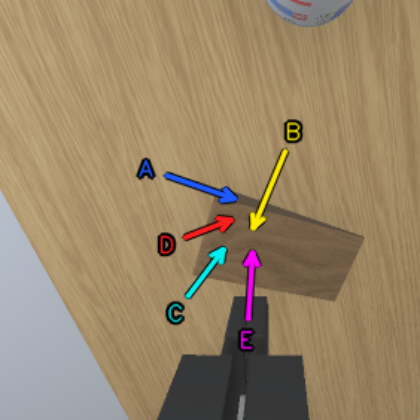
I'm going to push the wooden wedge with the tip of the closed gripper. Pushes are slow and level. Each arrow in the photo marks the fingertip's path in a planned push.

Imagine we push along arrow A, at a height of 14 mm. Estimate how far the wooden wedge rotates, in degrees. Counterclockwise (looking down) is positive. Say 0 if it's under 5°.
-9
